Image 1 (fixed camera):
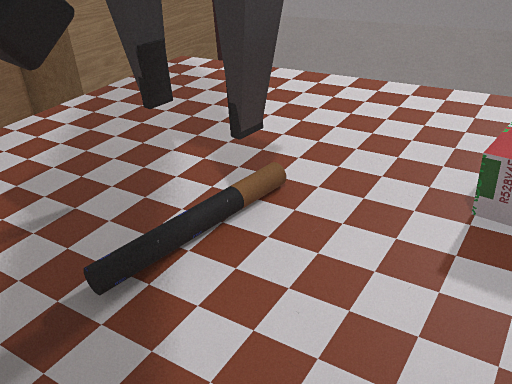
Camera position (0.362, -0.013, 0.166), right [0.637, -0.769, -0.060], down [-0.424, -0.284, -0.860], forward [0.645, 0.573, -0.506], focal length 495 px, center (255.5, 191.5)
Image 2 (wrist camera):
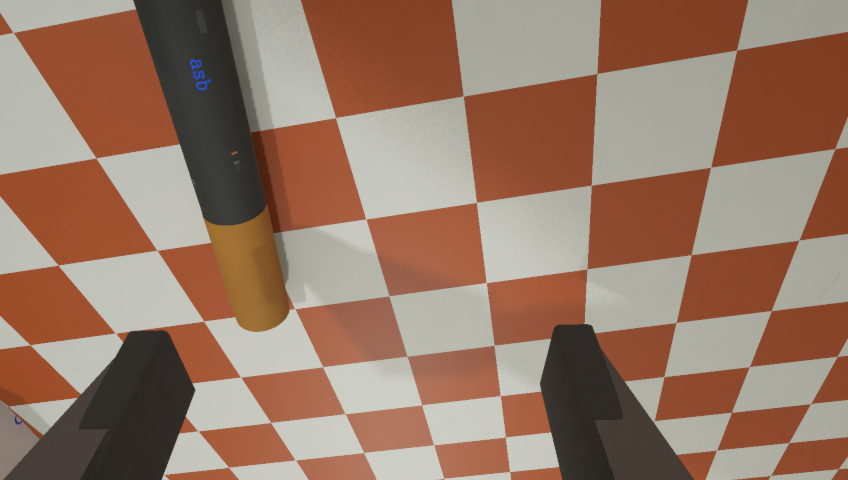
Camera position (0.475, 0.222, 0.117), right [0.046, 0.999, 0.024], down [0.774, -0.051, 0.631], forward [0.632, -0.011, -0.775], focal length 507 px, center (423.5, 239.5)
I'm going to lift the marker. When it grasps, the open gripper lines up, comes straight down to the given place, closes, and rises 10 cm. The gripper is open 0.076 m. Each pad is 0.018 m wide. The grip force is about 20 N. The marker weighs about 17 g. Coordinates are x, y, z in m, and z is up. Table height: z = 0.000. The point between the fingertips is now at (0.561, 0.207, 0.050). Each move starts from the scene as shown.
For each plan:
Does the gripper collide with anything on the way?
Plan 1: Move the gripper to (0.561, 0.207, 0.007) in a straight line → Yes
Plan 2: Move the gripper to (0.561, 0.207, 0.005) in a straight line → Yes
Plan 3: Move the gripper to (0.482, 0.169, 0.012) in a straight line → No
